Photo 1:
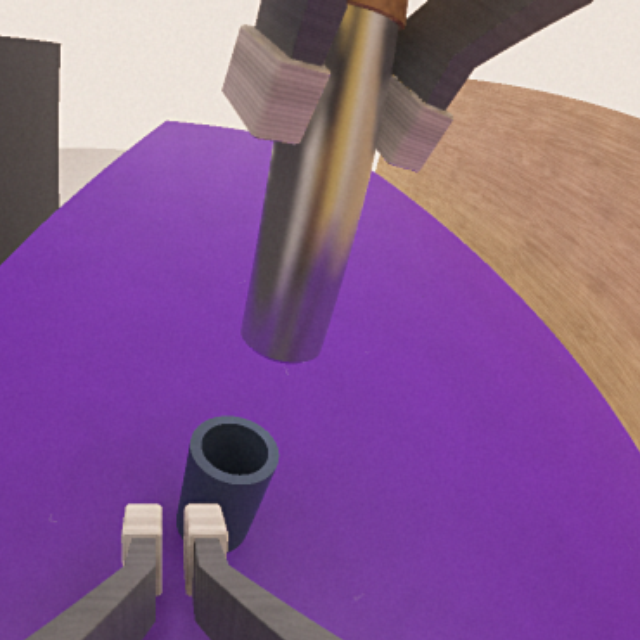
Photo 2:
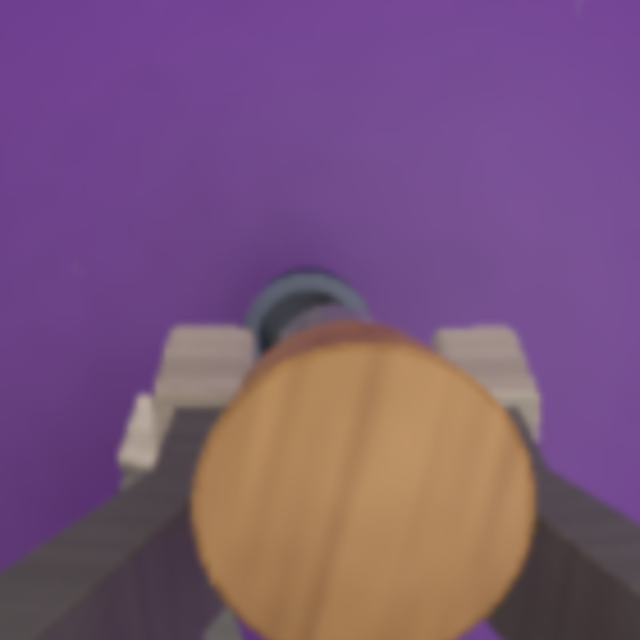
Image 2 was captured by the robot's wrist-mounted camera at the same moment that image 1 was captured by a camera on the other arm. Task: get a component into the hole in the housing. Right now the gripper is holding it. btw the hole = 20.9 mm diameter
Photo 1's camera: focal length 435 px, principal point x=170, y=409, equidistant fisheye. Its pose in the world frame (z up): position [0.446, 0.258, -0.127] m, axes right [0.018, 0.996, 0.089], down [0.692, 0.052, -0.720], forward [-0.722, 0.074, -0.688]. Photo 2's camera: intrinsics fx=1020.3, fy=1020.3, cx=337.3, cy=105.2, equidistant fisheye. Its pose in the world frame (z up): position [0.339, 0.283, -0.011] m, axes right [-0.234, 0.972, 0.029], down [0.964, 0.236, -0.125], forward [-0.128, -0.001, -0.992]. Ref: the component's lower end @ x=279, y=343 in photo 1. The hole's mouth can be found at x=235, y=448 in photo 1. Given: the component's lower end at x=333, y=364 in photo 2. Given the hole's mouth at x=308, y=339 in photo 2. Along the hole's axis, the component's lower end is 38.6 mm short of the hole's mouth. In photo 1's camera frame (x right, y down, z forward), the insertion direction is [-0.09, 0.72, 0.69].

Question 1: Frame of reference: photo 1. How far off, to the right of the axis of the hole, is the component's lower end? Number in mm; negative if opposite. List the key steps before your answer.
Leading end at x=279, y=343, hole at x=235, y=448
Gap along the axis ≈ 38.6 mm
Pushed straight in, it lands at x=248, y=446
Its miss has a component of 12.0 px right
Scale that way ≈ 3.26 px/mm
Offset = 12.0 / 3.26 = 3.7 mm
Answer: 3.7

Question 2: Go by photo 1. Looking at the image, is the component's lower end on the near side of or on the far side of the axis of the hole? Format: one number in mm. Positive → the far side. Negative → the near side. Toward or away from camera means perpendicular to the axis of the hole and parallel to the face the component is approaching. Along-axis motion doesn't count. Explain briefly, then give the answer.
Leading end at x=279, y=343, hole at x=235, y=448
Gap along the axis ≈ 38.6 mm
Pushed straight in, it lands at x=248, y=446
Its miss has a component of 5.0 px to the far side
Scale that way ≈ 2.38 px/mm
Offset = 5.0 / 2.38 = 2.1 mm
Answer: 2.1

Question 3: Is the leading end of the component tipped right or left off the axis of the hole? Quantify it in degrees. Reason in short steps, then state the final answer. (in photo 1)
Leading end at x=279, y=343
50 mm back along its center line: x=325, y=141
If it were straight, that would be at x=331, y=143
The difference has a component of 6.2 px left
At about 5.01 px/mm, that's 6.2 / 5.01 = 1.2 mm
Its rear end leans asin(1.2 / 50) = 1° that way, so its leading end points right
Answer: right, 1°

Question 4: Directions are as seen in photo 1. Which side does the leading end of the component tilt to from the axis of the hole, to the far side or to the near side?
near side
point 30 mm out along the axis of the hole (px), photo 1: x=257, y=370
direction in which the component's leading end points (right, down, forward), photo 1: [-0.07, 0.74, 0.66]
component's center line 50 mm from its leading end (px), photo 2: x=341, y=402
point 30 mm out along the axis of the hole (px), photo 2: x=308, y=356
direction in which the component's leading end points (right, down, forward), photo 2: [-0.02, 0.16, 0.99]
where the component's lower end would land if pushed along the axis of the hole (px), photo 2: x=328, y=340

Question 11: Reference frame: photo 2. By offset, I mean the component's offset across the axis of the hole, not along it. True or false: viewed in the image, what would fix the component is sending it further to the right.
False

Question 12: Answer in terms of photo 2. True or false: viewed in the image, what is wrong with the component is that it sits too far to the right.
True
